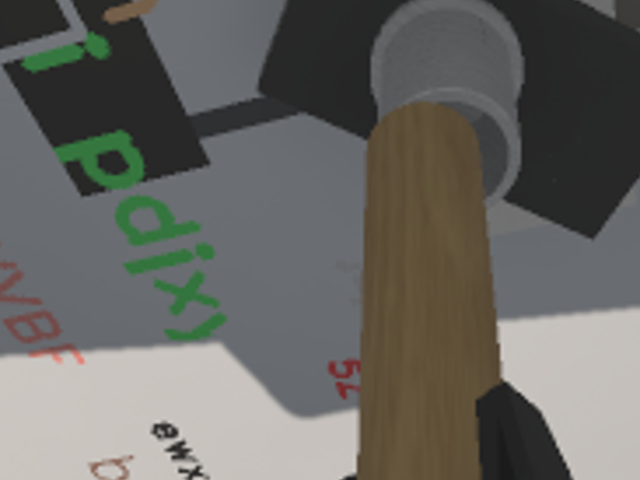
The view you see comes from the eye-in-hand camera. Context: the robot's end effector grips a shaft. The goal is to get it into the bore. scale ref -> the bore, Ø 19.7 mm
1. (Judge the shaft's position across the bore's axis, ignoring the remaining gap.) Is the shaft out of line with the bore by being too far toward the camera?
Yes

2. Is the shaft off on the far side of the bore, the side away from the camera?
No

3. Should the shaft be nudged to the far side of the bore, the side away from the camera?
Yes

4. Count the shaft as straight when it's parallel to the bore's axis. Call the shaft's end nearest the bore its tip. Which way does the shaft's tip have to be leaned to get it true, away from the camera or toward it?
Away

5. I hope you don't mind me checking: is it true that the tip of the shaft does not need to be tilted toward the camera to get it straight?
Yes

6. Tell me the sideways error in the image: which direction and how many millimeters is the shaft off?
Left, 4.1 mm

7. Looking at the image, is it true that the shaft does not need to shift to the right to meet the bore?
No

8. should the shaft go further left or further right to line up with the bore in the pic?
further right
